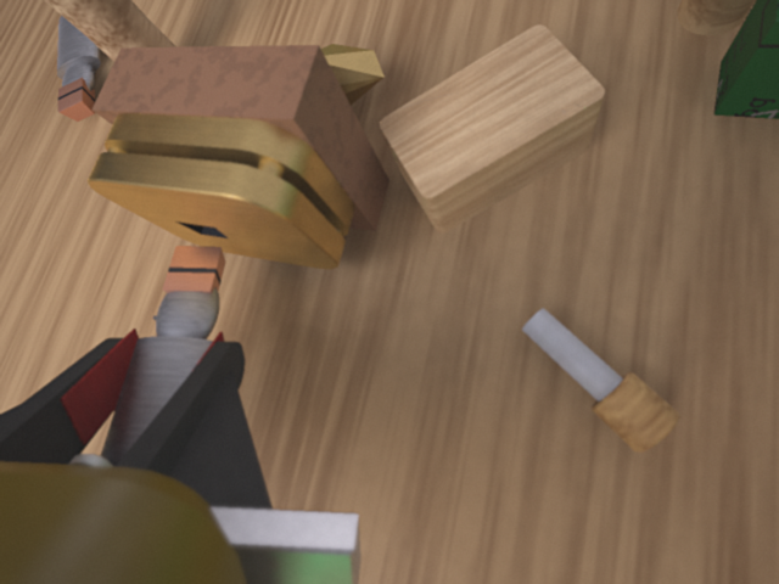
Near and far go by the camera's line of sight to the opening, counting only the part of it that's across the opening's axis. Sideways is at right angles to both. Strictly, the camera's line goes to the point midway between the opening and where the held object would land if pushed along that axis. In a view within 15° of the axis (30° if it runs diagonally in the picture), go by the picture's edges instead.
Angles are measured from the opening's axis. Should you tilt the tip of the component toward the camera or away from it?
toward

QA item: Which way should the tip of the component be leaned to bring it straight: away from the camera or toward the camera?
The tip should be leaned 16° toward the camera.

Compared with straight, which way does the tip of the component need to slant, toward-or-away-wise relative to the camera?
Toward the camera

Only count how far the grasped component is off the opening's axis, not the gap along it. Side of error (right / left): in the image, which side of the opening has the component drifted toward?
Right

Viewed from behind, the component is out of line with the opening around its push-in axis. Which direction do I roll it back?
Counterclockwise

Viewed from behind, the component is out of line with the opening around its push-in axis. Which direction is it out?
Clockwise

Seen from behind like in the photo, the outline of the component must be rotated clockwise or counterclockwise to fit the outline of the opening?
counterclockwise

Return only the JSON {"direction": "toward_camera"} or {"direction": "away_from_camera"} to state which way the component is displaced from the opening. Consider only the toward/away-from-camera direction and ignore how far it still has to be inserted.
{"direction": "away_from_camera"}

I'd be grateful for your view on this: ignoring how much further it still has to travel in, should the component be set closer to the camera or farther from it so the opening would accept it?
closer

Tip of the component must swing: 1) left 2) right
2
